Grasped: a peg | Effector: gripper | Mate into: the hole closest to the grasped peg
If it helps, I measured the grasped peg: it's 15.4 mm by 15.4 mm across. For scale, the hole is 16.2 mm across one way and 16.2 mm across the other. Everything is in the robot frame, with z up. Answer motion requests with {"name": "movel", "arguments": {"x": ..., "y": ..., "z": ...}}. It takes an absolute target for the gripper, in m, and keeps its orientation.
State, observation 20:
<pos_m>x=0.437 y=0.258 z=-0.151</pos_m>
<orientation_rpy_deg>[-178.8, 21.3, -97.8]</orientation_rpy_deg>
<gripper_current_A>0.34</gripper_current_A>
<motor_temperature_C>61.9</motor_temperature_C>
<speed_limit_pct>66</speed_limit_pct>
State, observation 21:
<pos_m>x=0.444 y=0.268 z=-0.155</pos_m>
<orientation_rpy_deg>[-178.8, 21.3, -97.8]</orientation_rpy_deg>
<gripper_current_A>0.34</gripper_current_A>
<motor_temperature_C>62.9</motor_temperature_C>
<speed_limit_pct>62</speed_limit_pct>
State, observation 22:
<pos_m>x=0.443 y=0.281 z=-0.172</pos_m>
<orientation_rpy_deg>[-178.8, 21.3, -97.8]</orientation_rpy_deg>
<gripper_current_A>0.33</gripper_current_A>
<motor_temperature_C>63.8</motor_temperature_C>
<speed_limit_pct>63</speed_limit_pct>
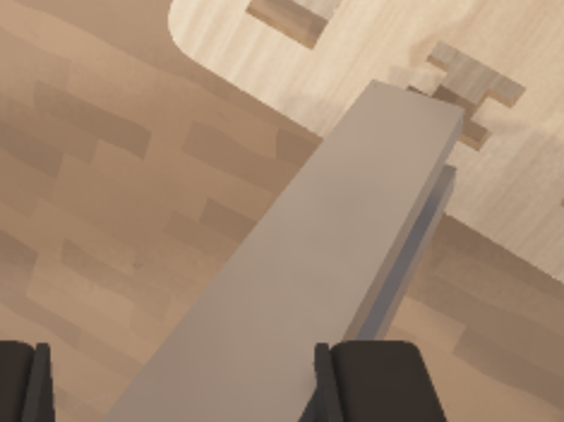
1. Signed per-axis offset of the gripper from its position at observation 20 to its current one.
x=0.006 y=0.023 z=-0.021
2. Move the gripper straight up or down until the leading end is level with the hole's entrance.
{"name": "movel", "arguments": {"x": 0.443, "y": 0.281, "z": -0.183}}
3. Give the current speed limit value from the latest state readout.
63%
